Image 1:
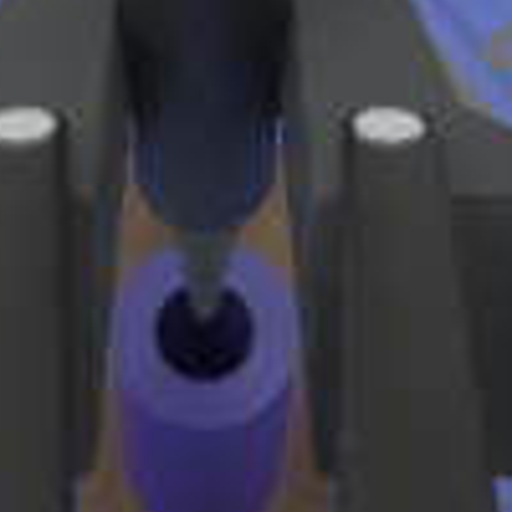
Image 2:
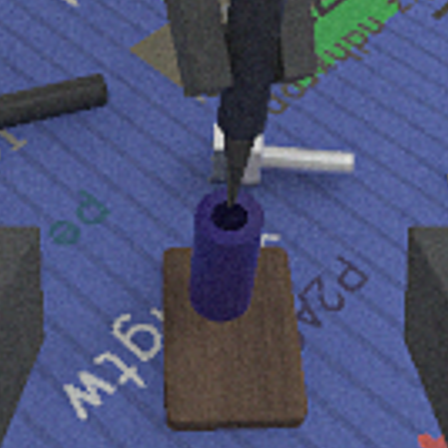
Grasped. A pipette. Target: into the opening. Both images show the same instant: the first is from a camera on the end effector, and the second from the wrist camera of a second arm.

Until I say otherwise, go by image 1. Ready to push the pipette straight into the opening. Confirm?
Yes. It's lined up and straight, so push it straight in.
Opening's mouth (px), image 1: (204,330)
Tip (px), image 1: (204,311)
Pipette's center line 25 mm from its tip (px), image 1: (204,225)
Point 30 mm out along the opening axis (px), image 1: (205,230)
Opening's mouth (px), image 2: (229,216)
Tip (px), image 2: (231,204)
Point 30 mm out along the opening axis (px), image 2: (236,158)
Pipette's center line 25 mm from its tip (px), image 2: (237,155)
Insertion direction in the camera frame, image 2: [-0.07, 0.69, 0.72]
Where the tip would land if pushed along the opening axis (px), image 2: (229,216)
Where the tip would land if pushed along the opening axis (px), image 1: (204,330)
